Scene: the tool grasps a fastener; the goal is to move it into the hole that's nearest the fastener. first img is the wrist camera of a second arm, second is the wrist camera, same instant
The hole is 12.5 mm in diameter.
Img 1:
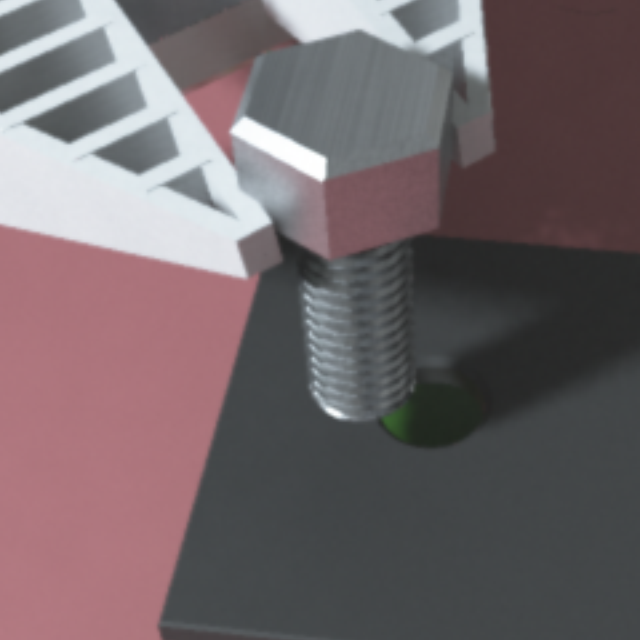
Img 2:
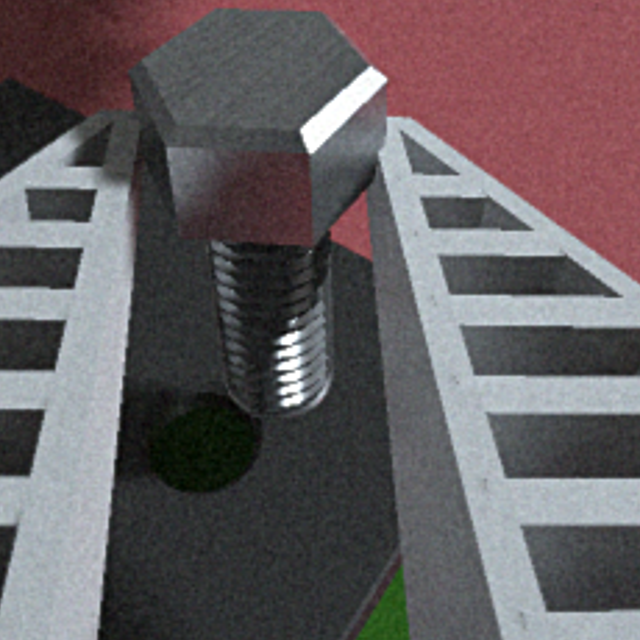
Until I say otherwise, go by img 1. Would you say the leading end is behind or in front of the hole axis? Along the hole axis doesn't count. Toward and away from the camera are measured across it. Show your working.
Img 1: leading end at (362,382), hole at (432,400)
Img 2: leading end at (278,373), hole at (199,435)
Let g be the gap along the axis, d the offset away from img 1's camera, and s the offset to the right in img 1
s ≈ -7.9 mm
In img 1 it looks 2.1 mm out along the axis: 0.63 g + 0.77 d + 0.03 s = 2.1
In img 2 it looks 4.3 mm out along the axis: 0.54 g - 0.64 d + 0.54 s = 4.3
Solving: g = 9.9 mm, d = -5.0 mm
Final answer: in front
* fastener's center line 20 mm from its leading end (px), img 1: (354,255)
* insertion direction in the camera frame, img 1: [0.01, 0.68, 0.74]
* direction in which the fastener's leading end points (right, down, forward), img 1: [0.01, 0.68, 0.74]
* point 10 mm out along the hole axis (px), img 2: (190,381)
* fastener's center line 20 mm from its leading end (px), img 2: (268,243)
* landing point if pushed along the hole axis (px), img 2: (282,426)
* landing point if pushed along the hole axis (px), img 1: (366,436)
